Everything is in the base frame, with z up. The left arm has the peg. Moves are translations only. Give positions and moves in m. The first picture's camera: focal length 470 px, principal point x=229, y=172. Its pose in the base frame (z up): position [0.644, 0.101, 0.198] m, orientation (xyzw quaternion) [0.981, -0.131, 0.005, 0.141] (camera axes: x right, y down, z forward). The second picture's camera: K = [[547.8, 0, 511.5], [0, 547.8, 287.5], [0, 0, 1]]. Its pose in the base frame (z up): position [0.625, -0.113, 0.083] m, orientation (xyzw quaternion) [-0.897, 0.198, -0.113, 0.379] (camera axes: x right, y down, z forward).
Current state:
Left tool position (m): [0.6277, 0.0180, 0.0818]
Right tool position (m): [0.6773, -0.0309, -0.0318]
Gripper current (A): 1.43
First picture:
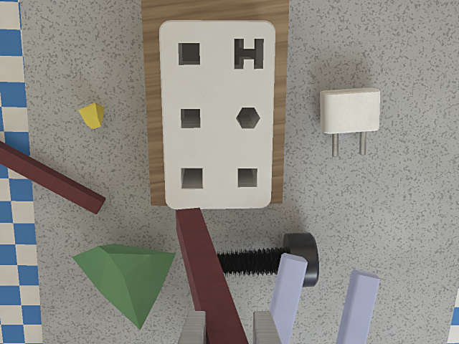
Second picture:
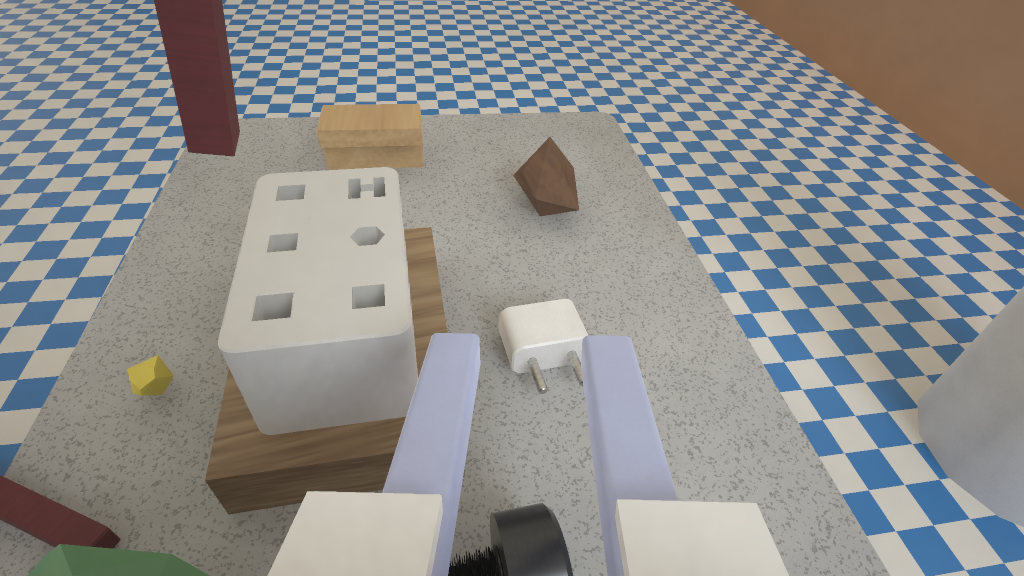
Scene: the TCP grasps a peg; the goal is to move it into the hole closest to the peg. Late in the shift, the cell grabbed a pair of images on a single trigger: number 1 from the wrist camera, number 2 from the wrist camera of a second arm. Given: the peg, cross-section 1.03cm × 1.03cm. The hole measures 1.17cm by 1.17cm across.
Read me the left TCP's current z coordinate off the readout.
0.0818 m

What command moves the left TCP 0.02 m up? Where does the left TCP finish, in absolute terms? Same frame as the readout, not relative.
[0.6277, 0.0180, 0.1018]

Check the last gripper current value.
1.43 A

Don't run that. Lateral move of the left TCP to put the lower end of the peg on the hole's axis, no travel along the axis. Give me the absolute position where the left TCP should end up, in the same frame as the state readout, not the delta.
[0.6278, 0.0182, 0.0818]
